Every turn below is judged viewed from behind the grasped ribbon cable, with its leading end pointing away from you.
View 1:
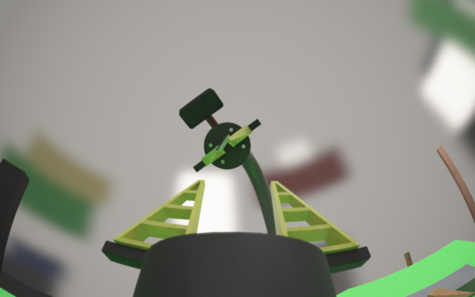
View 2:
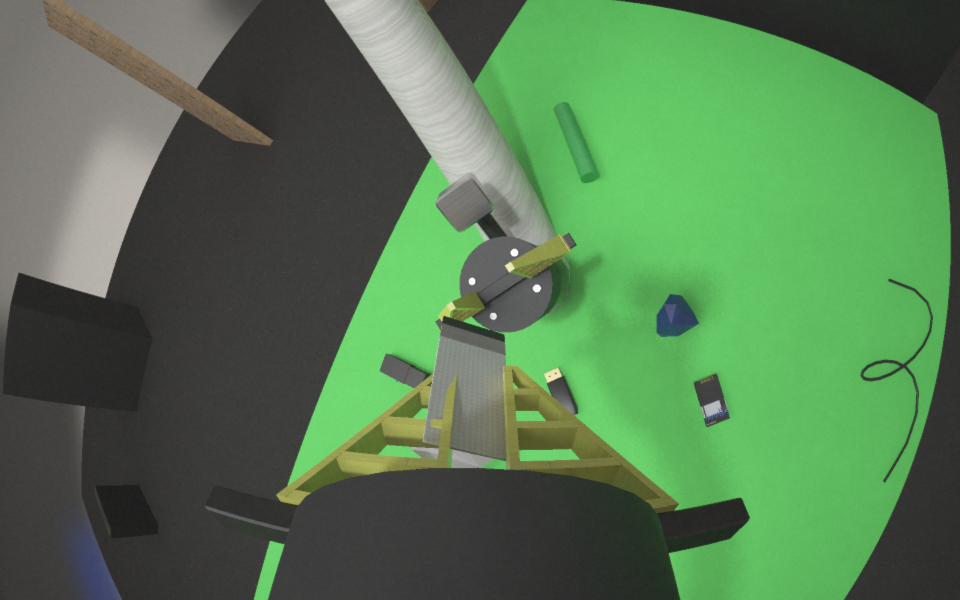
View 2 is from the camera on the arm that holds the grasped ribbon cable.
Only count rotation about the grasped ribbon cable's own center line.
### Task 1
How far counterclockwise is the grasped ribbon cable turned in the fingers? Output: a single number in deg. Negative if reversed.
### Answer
-19
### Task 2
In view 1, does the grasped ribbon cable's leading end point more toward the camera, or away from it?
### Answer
Toward
